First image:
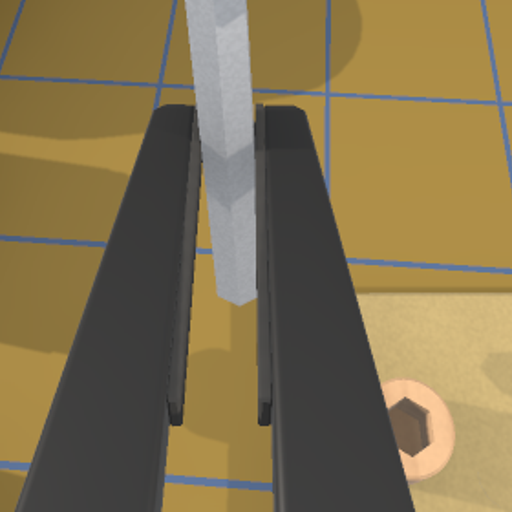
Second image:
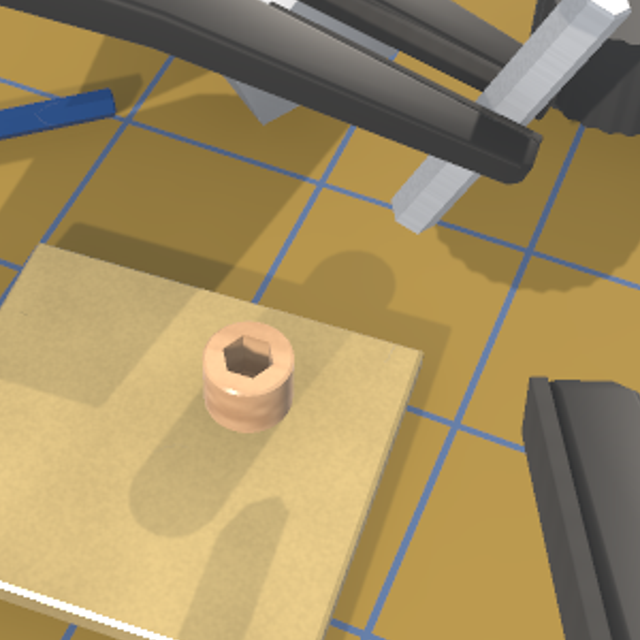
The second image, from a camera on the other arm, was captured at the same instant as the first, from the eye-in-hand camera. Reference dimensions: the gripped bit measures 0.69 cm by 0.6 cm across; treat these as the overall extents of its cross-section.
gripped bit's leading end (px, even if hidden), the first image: (240, 287)
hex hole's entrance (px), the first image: (408, 426)
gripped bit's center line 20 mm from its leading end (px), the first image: (230, 171)
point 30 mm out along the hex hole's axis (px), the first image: (463, 380)
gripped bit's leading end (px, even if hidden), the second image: (411, 214)
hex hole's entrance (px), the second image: (248, 356)
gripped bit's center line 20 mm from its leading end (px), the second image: (487, 128)
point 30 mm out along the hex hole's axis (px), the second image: (246, 208)
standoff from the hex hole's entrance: 10.7 mm
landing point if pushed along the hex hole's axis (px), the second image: (404, 264)
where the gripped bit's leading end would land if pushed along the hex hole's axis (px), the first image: (242, 310)
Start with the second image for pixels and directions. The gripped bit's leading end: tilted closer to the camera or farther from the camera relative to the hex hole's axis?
farther
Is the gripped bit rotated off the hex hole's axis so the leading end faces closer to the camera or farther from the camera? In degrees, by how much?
4° farther
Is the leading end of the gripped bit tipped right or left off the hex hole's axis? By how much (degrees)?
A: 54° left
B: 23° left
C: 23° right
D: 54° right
B
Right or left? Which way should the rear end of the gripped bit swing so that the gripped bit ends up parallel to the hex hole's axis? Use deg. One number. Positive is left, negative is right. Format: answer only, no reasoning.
23
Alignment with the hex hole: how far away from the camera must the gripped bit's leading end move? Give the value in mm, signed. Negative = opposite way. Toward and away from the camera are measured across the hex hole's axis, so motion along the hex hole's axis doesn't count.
-17.7
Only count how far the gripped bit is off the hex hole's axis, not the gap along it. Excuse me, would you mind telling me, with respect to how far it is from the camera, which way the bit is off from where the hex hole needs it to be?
Too far from the camera
